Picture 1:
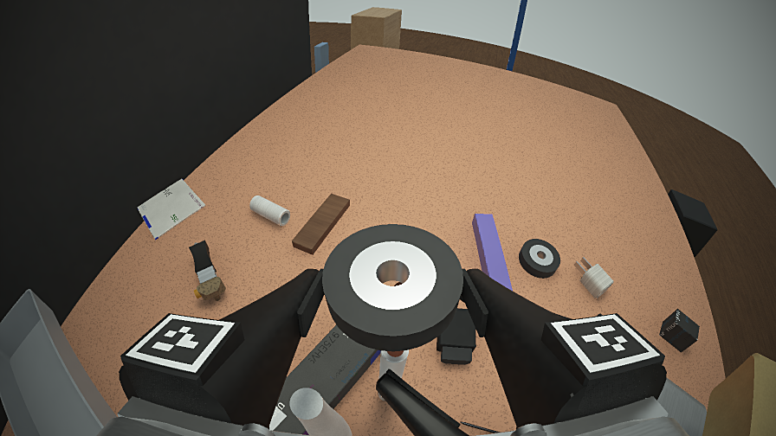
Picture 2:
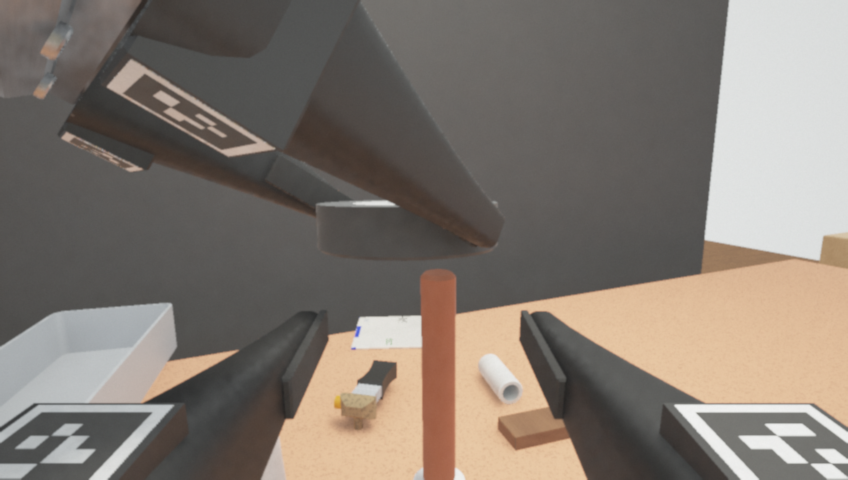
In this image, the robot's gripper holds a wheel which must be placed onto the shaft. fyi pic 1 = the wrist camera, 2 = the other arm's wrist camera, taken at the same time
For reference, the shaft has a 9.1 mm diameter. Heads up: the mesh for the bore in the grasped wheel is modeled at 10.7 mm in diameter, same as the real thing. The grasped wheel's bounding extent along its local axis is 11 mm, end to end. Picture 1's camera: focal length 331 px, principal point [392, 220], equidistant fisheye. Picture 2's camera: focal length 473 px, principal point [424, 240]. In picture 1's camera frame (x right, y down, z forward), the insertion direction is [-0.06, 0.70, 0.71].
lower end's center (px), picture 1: [392, 292]
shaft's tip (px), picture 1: [404, 289]
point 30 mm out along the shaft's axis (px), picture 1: [413, 235]
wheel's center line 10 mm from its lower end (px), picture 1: [392, 275]
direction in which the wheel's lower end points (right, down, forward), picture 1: [0.00, 0.73, 0.68]
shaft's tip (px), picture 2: [438, 272]
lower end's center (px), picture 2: [407, 247]
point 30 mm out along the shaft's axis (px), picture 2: [437, 154]
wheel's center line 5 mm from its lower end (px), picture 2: [407, 227]
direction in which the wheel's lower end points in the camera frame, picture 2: [0.01, 0.99, 0.12]
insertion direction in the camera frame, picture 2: [0.01, 0.98, 0.19]
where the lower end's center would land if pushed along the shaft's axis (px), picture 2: [408, 272]
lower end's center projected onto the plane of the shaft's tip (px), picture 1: [391, 302]

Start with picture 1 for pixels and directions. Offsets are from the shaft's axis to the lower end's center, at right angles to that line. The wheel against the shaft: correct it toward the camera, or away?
away

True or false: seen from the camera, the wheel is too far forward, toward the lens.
True

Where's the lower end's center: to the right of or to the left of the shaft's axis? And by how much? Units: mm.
4.2 mm left

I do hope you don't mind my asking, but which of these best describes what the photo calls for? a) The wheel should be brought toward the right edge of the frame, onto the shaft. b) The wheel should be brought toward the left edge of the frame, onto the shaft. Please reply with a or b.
a

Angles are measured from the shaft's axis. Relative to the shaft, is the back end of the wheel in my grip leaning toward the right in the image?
No

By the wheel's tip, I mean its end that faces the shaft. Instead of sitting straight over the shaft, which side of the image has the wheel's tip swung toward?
Right

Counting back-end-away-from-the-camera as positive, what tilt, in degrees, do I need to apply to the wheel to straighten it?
-2 degrees

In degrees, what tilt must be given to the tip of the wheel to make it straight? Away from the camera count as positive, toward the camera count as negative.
+2°
